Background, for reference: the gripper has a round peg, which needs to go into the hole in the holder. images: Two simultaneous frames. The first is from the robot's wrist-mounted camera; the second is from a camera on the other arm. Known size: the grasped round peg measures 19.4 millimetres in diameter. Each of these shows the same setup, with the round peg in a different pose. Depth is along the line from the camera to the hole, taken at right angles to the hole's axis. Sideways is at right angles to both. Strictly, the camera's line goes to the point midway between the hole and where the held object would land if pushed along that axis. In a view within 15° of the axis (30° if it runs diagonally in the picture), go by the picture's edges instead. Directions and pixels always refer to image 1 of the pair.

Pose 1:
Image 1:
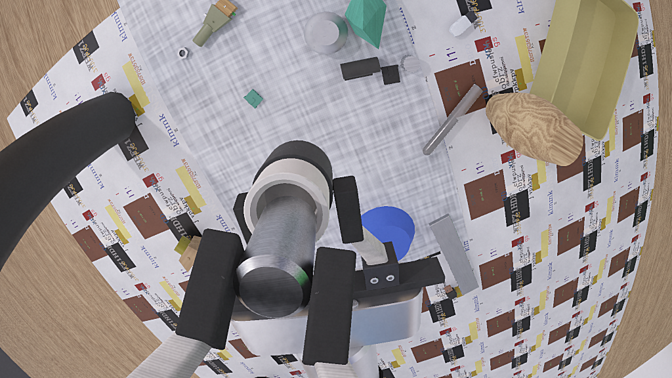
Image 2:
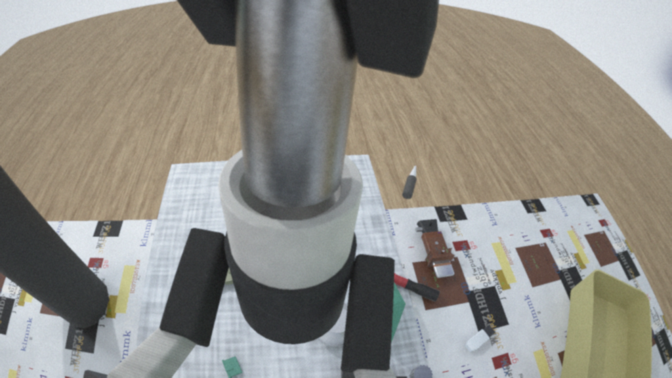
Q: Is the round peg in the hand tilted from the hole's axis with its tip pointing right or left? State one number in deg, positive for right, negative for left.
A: 0
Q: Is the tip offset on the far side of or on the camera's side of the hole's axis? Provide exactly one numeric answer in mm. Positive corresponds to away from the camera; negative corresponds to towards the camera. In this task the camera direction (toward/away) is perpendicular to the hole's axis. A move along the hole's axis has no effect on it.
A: 1
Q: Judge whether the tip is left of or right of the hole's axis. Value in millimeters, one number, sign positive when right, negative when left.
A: 2
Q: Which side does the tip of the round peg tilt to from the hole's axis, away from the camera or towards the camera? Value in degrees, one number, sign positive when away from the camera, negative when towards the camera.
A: 0
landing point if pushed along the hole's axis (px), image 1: (289, 219)

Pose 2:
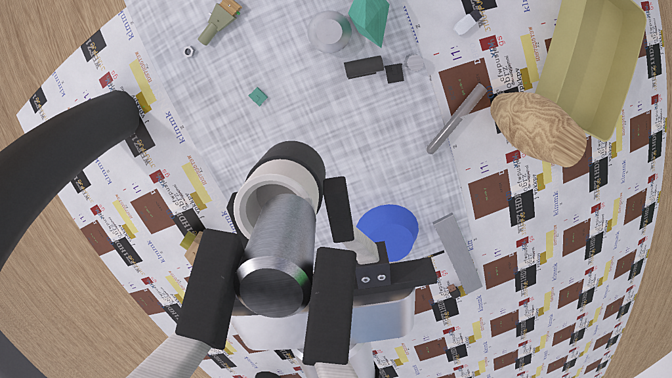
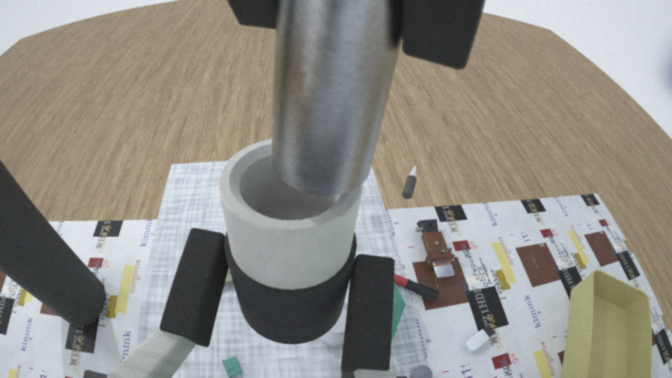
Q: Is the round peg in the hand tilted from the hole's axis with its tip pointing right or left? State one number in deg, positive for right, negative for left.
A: -3
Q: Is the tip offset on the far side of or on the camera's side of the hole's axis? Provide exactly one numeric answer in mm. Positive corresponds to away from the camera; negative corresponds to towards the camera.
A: -3
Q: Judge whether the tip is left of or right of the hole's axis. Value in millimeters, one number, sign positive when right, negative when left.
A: 5
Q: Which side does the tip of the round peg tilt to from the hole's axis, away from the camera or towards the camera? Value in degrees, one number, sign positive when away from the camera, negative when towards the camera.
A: 0
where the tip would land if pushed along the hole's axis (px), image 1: (290, 213)
